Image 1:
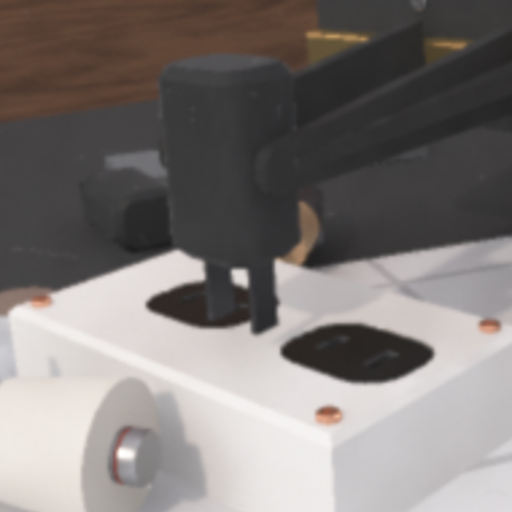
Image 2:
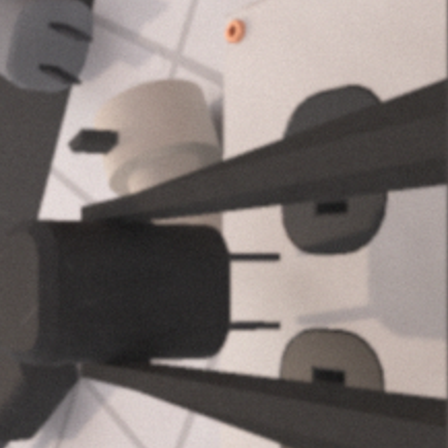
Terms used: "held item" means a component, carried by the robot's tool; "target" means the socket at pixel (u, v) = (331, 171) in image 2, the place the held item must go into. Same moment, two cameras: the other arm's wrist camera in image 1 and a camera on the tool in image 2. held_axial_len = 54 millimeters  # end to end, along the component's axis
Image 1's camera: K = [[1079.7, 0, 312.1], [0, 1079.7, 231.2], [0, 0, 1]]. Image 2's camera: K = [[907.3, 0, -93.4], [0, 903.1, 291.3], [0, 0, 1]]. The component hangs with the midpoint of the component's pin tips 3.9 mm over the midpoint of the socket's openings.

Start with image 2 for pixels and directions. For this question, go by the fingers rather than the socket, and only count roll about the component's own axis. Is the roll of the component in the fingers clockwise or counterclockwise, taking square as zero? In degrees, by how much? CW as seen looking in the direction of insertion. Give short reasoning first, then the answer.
Across its leading end, its midline runs from (269,253) to (269,329)
Square in the fingers, that would run from (269,253) to (269,329)
So it's rolled about 0°
Final answer: 0°
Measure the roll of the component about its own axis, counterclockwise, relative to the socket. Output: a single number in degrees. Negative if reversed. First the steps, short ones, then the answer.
Across its leading end, its midline runs from (269,253) to (269,329)
Matched to the socket, that would run from (270,253) to (269,329)
So it's rolled about 1° counterclockwise
Final answer: 1
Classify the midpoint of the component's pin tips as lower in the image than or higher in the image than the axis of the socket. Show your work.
Leading end at (269,291), socket at (331,171)
Gap along the axis ≈ 3.9 mm
Pushed straight in, it lands at (286,291)
Its miss has a component of 120.7 px down in the image
Scale that way ≈ 5.43 px/mm
Offset = 120.7 / 5.43 = 22.2 mm
Final answer: Lower
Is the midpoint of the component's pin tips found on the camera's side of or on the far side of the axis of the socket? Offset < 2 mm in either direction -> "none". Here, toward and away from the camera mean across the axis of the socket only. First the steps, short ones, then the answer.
Image 2: leading end at (269,291), socket at (331,171)
Image 1: leading end at (243,323), socket at (212,302)
Let g be the gap along the axis, d the offset away from image 2's camera, and s the offset downward in image 2
s ≈ 22.2 mm
In image 2 it looks 7.8 mm out along the axis: 0.7 g + 0.71 d - 0.06 s = 7.8
In image 1 it looks -4.8 mm out along the axis: 0.93 g - 0.22 d - 0.29 s = -4.8
Solving: g = 3.9 mm, d = 9.0 mm
Final answer: Far side
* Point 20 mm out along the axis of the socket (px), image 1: (205,218)
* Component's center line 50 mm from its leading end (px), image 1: (225,80)
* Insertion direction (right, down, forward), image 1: [0.05, 0.95, 0.31]
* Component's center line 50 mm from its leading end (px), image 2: (33,291)
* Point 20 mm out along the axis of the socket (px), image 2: (240,166)
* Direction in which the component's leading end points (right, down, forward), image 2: [0.94, 0.00, 0.35]
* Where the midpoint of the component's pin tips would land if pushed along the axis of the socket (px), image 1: (244,341)
